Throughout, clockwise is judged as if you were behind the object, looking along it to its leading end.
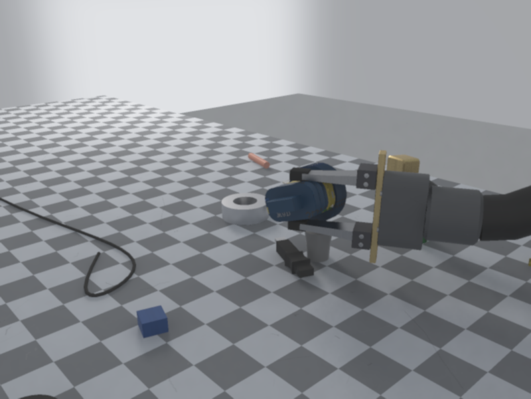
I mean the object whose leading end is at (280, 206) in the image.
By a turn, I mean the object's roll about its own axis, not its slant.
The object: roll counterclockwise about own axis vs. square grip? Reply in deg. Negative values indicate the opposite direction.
-19
